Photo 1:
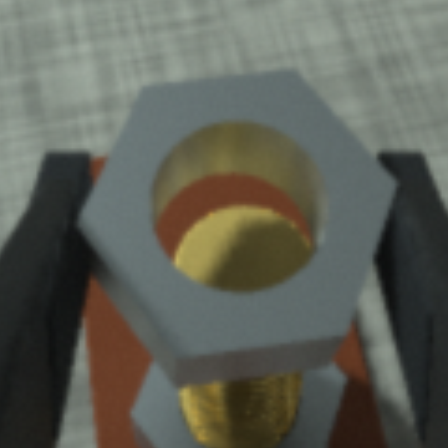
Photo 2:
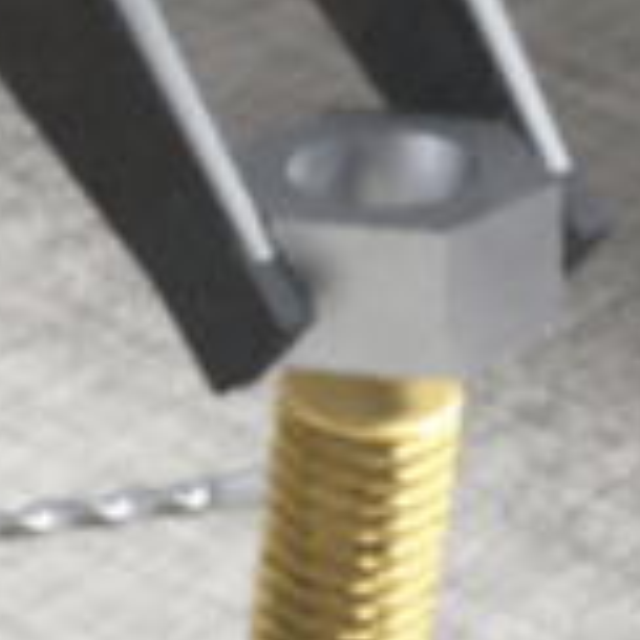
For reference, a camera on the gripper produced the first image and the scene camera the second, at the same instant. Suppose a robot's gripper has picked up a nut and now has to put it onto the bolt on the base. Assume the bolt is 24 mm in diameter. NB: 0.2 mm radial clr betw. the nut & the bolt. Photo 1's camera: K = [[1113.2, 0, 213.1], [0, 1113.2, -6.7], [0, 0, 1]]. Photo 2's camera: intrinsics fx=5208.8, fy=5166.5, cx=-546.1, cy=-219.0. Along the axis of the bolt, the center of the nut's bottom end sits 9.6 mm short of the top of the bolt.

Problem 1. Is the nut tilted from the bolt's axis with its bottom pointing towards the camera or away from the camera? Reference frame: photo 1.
Away
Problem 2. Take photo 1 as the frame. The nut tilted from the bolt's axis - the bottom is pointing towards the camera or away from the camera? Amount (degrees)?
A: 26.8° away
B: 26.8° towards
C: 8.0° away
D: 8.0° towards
C
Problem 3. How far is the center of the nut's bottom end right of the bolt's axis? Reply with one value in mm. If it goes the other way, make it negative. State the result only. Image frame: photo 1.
-2.2
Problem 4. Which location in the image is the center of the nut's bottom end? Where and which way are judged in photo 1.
[232, 248]
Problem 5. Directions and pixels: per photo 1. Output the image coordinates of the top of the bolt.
[245, 270]
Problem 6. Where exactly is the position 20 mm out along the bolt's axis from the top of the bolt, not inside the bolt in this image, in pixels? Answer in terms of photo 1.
[248, 212]
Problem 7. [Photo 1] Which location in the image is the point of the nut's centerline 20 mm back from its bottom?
[239, 204]
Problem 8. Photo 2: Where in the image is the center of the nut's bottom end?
[386, 313]
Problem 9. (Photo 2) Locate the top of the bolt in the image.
[369, 383]
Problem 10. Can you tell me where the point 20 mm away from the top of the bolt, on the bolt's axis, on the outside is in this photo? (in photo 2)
[386, 249]
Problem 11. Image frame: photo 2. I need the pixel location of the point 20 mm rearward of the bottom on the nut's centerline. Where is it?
[385, 171]
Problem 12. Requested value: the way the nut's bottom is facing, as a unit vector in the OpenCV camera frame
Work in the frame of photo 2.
[0.07, 0.95, 0.31]
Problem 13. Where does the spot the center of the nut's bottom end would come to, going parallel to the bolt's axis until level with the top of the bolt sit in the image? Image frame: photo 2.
[378, 377]
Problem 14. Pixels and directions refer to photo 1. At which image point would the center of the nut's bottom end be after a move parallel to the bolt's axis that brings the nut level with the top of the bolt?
[231, 274]
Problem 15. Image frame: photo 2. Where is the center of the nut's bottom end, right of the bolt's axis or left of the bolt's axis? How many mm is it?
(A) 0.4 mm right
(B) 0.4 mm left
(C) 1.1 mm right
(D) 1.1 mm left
C
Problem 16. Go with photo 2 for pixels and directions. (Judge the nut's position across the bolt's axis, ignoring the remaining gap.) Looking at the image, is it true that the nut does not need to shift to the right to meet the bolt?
Yes
